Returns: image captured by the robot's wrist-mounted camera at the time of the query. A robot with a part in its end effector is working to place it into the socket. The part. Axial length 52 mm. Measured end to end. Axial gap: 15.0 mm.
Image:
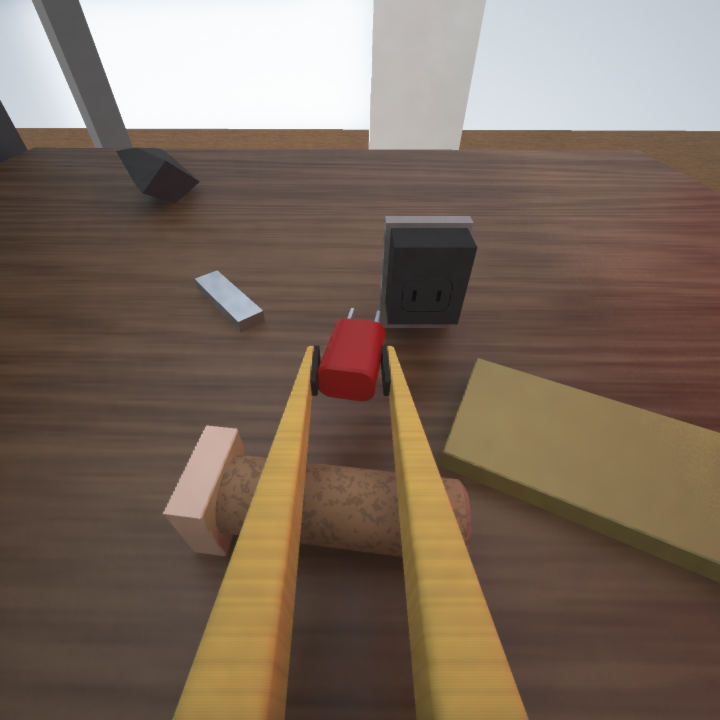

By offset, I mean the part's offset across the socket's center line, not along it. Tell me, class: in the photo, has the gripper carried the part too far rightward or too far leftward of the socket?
It has carried it too far leftward.
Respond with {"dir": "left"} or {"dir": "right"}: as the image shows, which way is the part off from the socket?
{"dir": "left"}
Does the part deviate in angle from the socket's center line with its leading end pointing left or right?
Right
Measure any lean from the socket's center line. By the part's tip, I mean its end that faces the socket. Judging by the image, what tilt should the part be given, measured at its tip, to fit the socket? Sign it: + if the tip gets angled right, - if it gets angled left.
-9°
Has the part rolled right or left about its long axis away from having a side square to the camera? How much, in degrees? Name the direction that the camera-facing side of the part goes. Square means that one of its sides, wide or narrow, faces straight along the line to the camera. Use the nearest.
Left, 12°
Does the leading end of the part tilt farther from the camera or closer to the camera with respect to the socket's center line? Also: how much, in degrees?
Farther, 8°
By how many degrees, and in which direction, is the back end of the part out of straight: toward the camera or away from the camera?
8°, toward the camera
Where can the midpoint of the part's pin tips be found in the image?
(365, 314)
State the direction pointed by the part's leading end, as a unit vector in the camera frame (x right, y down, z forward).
[0.18, -0.60, 0.78]
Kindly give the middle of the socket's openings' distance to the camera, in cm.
19.7 cm
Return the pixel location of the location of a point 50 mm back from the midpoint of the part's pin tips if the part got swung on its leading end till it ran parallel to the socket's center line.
(369, 392)
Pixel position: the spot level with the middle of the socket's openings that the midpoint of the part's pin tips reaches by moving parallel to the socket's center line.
(364, 296)
